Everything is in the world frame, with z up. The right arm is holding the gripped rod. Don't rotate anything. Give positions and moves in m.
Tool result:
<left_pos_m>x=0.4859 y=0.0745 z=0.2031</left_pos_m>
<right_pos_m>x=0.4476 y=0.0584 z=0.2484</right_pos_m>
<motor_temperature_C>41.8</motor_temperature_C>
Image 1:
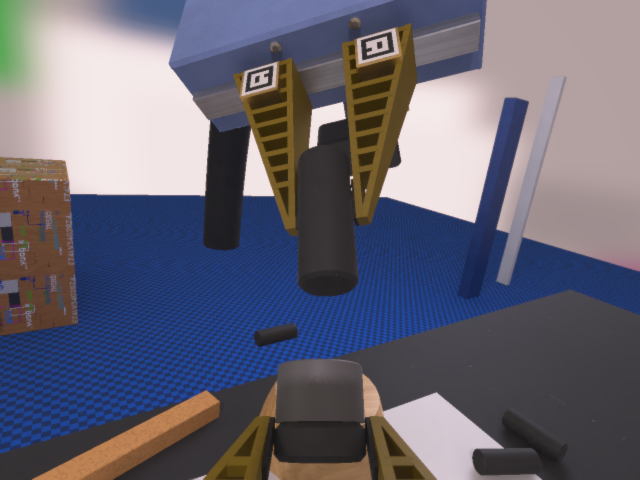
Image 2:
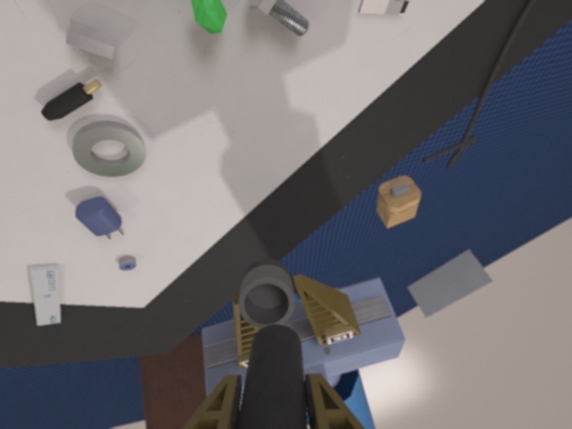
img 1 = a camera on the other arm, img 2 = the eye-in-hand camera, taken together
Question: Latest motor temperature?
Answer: 41.8 C
